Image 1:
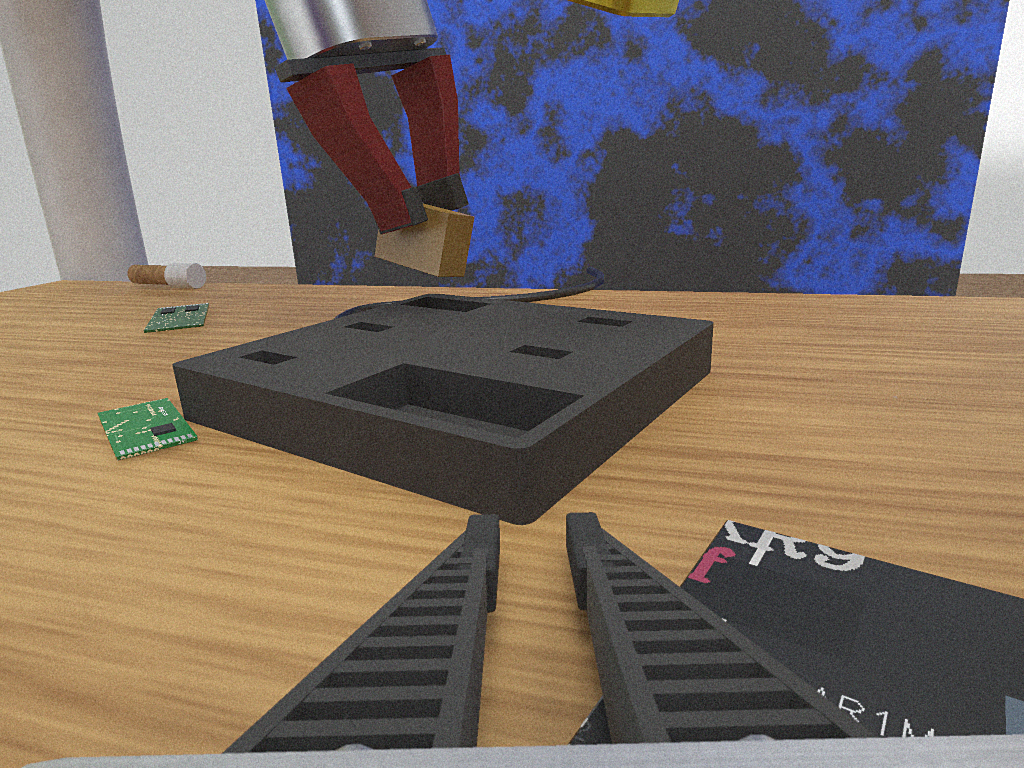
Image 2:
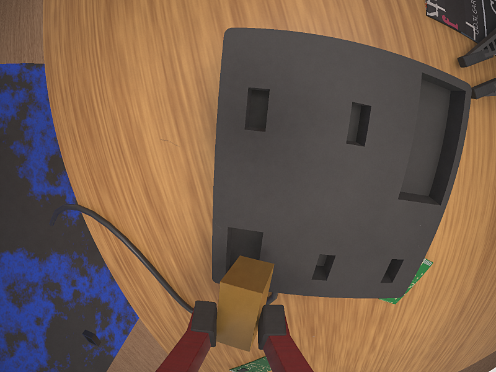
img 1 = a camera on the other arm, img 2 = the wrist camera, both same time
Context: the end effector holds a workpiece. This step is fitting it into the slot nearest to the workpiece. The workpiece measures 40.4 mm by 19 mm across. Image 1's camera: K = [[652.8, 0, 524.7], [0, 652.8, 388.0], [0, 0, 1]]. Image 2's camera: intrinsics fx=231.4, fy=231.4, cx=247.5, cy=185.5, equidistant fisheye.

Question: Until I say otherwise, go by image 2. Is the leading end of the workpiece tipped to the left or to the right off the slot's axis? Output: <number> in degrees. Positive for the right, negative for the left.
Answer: 10.0
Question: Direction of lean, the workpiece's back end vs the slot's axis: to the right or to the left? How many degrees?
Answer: 10.0 deg left
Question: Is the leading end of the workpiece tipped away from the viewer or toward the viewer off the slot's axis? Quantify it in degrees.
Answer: 9.7 deg away
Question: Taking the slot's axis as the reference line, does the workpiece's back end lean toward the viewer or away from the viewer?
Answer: toward
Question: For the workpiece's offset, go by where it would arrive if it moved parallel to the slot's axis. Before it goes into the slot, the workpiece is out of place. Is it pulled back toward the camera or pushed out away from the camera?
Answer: Pushed out
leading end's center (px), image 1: (419, 266)
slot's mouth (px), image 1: (445, 304)
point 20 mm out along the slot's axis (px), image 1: (441, 263)
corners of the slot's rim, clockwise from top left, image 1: (398, 304), (426, 296), (491, 303), (465, 312)
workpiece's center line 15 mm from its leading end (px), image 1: (423, 235)
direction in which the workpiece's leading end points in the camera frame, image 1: [-0.20, 0.94, 0.29]
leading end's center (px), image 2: (251, 289)
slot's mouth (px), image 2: (242, 258)
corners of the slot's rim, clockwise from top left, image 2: (227, 226), (263, 232), (255, 284), (225, 279)
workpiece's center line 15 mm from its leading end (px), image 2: (244, 304)
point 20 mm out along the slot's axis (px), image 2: (236, 279)
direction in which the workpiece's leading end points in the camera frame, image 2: [0.28, -0.14, 0.95]
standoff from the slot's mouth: 19 mm
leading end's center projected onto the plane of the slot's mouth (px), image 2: (255, 268)
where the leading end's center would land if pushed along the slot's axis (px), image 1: (422, 306)
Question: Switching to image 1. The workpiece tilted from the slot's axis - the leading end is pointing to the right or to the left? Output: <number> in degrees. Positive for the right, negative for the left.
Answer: -13.9
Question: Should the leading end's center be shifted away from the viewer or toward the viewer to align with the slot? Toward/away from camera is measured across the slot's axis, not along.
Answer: away
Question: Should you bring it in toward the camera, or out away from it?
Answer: Out away from it
